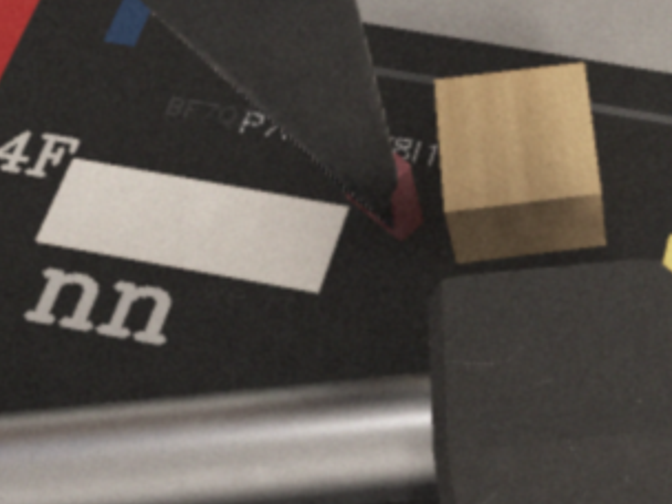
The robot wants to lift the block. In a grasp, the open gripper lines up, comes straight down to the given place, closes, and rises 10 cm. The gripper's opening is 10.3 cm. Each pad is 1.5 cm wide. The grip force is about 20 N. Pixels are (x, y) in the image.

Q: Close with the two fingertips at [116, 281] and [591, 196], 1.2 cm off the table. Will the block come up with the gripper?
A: No.
